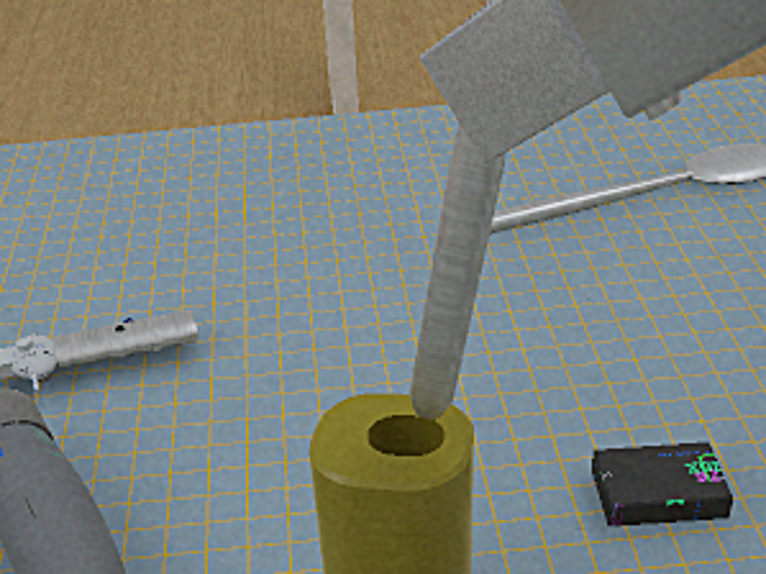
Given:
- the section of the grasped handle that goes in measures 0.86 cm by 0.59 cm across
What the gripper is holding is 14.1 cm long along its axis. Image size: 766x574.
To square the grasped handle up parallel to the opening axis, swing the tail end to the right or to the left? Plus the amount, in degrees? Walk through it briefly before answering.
Bottom at [427, 412]
30 mm back along its center line: [454, 276]
If it were straight, that would be at [425, 273]
The difference has a component of 29.6 px to the right
At about 5.86 px/mm, that's 29.6 / 5.86 = 5.1 mm
Its tail end leans asin(5.1 / 30) = 10° that way, so its bottom points to the left
Final answer: Left, 10°

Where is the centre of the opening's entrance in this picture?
[406, 435]

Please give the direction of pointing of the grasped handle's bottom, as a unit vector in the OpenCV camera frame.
[-0.11, 0.69, 0.71]

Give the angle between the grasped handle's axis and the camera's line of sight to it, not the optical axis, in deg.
52°

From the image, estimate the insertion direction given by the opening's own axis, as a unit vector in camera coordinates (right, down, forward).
[0.06, 0.71, 0.70]

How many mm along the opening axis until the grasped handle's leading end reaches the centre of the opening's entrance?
6.1 mm

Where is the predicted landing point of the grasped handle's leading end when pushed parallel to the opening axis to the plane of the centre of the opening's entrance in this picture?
[428, 437]
